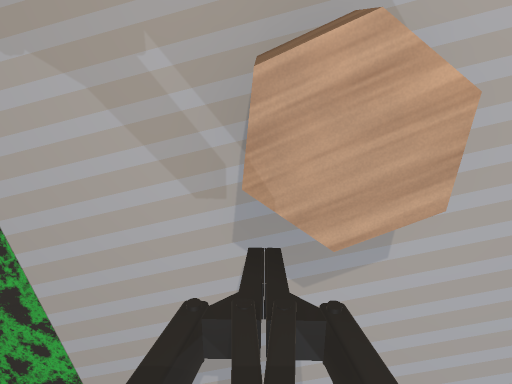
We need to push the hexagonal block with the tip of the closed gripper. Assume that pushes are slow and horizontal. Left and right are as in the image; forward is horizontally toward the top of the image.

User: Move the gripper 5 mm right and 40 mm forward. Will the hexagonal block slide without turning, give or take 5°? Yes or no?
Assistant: No
